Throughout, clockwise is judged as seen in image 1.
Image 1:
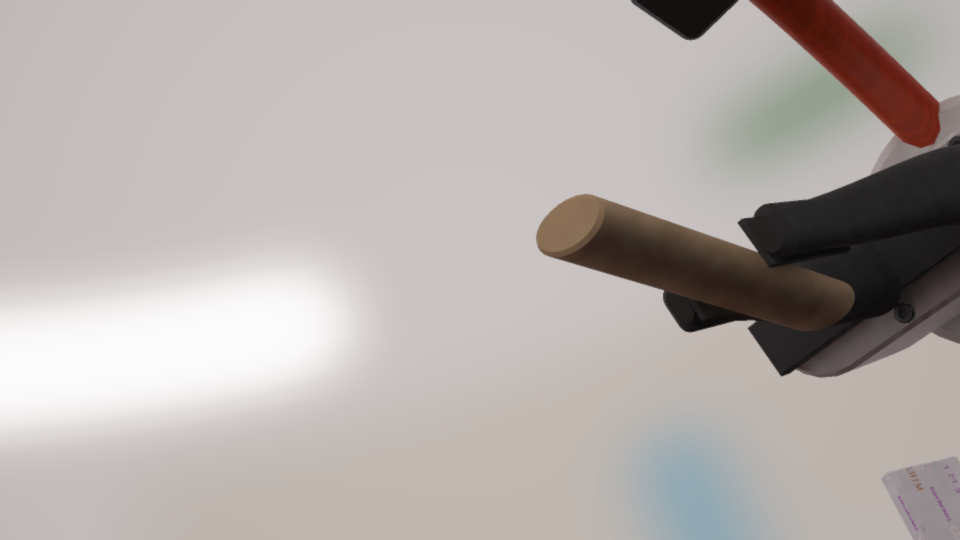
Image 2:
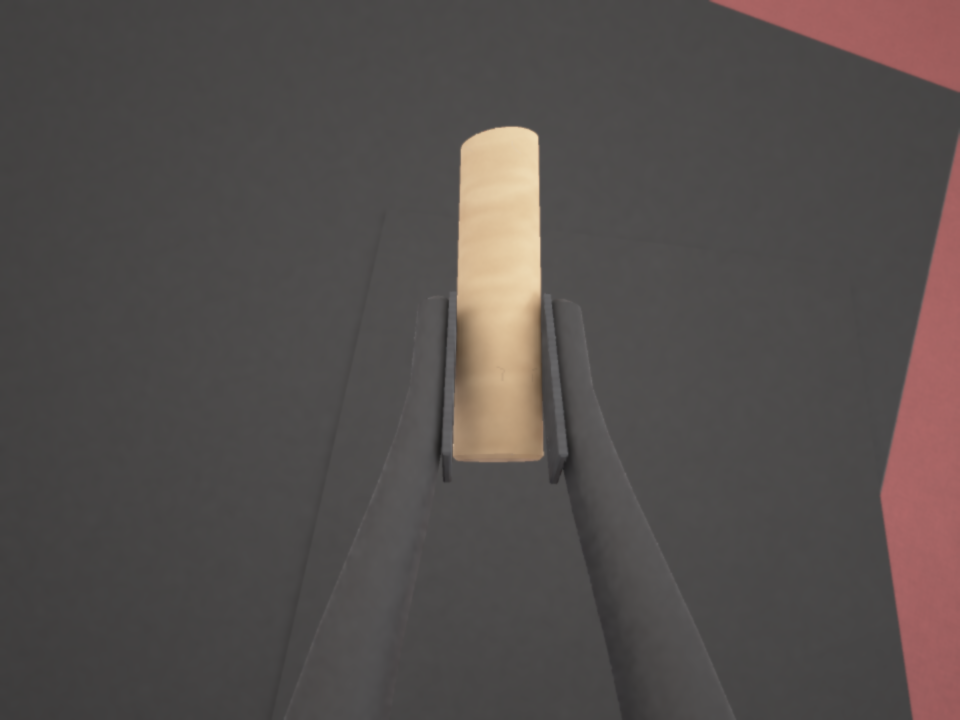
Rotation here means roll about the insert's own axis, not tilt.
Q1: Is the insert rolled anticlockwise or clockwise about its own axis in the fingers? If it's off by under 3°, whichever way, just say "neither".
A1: Clockwise
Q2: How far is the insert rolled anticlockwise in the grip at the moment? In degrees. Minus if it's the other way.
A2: -22
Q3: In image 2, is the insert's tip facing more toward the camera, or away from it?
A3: Away
